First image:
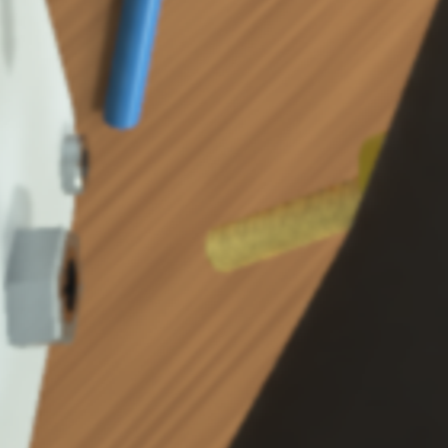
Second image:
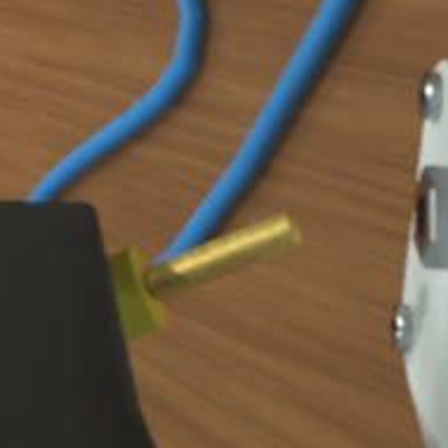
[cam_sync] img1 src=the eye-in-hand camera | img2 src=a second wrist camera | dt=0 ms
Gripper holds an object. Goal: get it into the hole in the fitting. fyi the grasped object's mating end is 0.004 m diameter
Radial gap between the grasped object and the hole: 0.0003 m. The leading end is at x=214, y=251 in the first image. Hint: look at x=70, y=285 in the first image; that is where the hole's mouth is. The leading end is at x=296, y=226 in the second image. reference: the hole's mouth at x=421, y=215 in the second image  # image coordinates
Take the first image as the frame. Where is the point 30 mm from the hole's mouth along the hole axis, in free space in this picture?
x=405, y=259

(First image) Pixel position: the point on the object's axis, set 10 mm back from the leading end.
x=309, y=218

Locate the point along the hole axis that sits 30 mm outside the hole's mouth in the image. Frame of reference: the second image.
x=142, y=195

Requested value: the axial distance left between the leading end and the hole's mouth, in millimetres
13.0 mm

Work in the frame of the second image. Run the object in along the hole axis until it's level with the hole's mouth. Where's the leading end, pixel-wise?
x=418, y=235

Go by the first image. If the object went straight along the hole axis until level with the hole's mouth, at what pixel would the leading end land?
x=66, y=262

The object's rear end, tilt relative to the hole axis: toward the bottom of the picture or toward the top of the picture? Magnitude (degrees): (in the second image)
Down, 26°

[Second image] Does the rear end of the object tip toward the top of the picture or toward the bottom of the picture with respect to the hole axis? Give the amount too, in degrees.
Down, 26°

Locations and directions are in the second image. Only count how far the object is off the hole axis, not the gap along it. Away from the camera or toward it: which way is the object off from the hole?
away

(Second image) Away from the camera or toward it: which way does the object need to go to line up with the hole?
toward

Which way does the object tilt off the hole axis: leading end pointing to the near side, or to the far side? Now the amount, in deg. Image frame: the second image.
Near side, 10°

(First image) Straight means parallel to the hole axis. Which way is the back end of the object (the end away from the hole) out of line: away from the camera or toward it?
Toward it
